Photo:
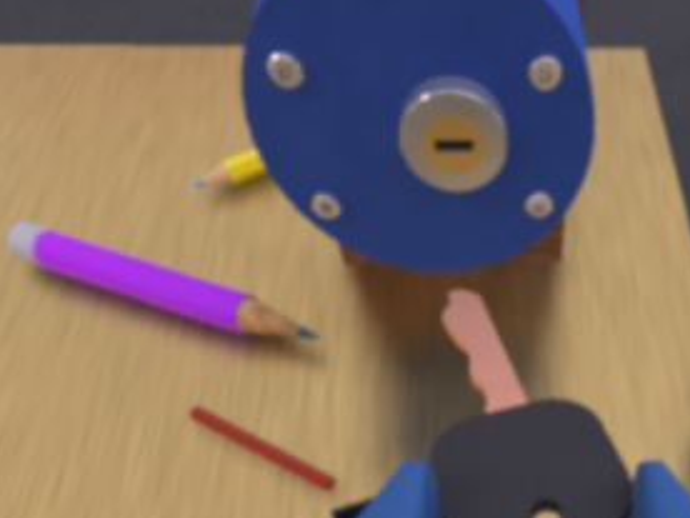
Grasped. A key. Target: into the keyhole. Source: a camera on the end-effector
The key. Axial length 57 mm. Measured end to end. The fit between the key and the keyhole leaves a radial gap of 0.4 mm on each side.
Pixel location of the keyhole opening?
(454, 145)
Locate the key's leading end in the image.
(455, 295)
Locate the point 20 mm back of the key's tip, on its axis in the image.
(483, 364)
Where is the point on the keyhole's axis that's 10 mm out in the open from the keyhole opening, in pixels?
(454, 176)
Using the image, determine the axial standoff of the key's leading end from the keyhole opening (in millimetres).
45 mm
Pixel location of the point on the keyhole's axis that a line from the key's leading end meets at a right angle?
(453, 304)
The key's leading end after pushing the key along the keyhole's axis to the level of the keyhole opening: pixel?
(455, 135)
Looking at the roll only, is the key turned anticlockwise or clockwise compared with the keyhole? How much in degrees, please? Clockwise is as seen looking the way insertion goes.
anticlockwise, 3°
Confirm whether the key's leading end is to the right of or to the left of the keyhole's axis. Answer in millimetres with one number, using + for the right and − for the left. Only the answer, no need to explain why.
0
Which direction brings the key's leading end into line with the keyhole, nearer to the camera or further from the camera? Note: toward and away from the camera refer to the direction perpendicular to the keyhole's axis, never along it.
further
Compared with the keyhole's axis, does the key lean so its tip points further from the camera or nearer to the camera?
further
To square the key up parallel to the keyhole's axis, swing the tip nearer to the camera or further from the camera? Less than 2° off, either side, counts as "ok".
nearer
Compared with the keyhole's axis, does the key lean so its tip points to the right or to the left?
left
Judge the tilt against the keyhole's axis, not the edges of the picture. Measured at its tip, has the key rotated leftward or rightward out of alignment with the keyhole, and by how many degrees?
Leftward, 13°
